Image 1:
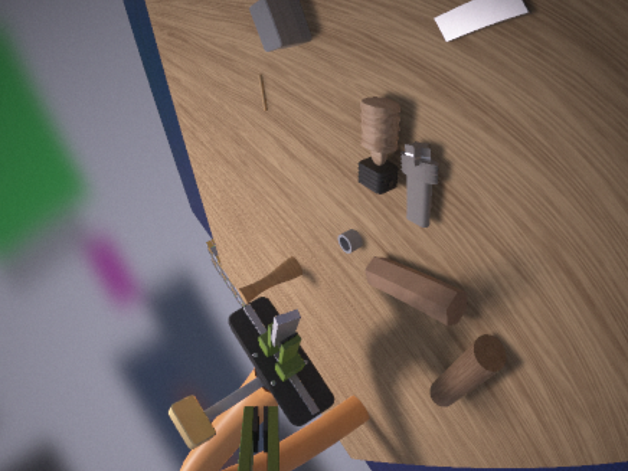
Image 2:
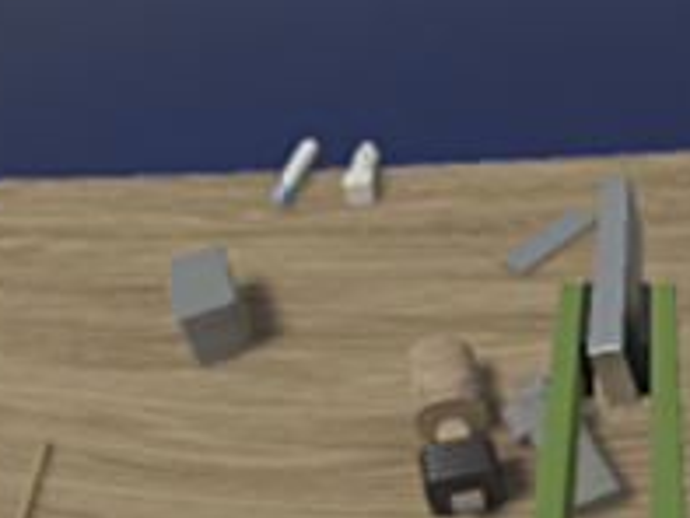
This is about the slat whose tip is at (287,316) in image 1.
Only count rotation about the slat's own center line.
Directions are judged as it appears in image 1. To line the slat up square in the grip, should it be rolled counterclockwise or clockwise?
Counterclockwise
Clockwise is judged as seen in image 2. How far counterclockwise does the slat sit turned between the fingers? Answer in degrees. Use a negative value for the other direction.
+12.1
